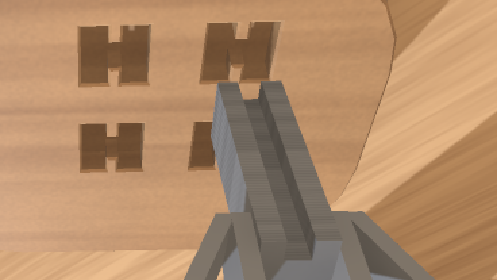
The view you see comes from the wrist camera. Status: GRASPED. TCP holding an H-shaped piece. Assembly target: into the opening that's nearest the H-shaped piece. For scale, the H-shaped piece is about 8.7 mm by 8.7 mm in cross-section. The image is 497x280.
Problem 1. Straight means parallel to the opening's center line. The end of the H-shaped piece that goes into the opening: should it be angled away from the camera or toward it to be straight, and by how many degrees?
Toward the camera, 8°
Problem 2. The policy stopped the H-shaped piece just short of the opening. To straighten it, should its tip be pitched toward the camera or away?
Its tip should be pitched toward the camera.
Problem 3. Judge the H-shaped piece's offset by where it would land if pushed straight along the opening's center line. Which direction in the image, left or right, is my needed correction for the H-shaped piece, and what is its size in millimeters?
Right, 0.9 mm
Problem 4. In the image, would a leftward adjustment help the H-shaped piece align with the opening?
No
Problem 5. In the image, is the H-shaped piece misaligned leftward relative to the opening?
Yes
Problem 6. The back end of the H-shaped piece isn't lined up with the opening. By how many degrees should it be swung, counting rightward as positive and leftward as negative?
-3°
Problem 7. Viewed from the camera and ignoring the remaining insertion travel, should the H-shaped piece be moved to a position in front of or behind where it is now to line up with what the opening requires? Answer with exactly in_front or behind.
in_front
